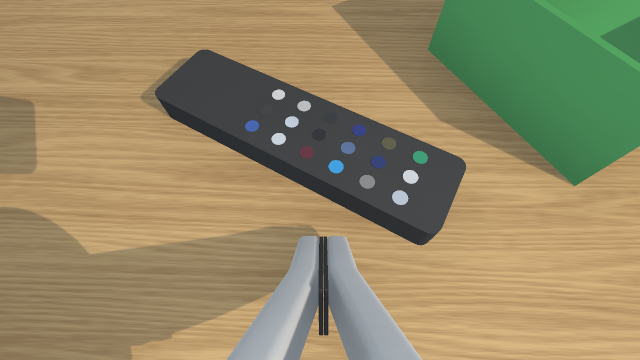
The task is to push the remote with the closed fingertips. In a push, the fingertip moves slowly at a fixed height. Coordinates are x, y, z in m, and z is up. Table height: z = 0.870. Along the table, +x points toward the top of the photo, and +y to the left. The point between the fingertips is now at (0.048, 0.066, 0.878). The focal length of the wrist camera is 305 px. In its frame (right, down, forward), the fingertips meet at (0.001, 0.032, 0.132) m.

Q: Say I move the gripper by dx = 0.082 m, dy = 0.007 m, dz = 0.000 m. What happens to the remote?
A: It slides, and turns counterclockwise by about 30° (seen from above).

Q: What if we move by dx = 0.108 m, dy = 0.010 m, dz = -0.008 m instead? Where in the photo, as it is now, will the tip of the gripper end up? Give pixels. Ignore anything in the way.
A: (306, 84)

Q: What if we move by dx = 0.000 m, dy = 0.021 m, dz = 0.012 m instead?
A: (269, 246)
